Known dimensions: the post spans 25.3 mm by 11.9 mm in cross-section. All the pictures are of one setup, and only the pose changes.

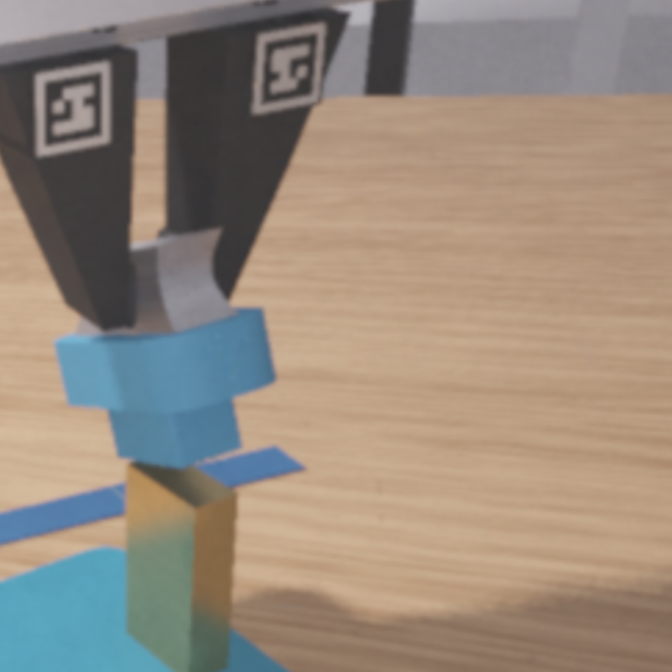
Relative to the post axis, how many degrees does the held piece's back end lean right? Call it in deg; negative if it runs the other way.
-13.0

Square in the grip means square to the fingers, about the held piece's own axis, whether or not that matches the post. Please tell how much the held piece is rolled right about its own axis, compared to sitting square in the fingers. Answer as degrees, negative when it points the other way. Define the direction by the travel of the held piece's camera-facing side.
0.8

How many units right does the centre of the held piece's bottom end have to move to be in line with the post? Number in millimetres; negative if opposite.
1

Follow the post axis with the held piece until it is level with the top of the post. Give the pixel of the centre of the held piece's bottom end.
(176, 478)

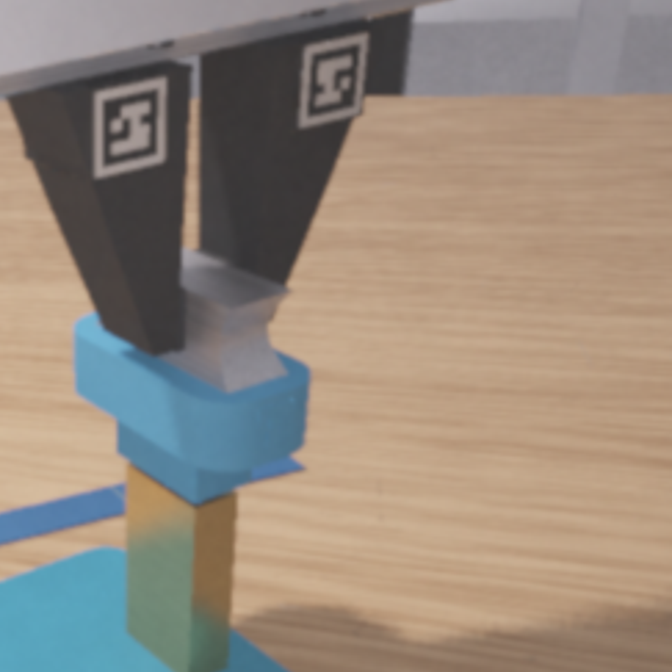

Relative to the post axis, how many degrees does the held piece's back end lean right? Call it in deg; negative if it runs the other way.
0.0

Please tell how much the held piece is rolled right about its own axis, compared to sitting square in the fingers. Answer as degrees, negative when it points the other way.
0.0

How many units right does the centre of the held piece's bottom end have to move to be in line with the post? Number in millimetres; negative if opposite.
0

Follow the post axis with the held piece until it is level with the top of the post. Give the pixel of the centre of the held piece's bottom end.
(180, 478)

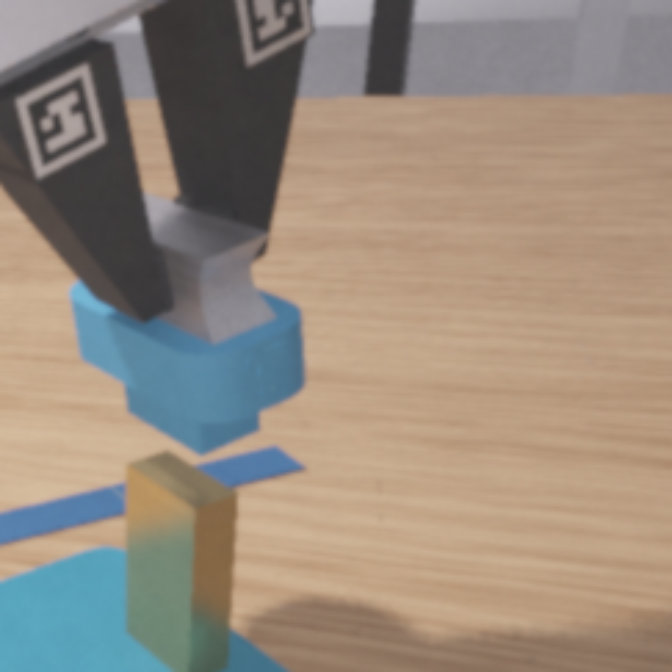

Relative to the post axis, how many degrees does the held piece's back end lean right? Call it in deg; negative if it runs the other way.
-7.6

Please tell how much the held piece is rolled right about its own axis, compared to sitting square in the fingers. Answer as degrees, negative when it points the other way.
-1.5

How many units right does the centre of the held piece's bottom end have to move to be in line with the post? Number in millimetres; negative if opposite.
-2

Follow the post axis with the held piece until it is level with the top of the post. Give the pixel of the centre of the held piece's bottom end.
(190, 470)
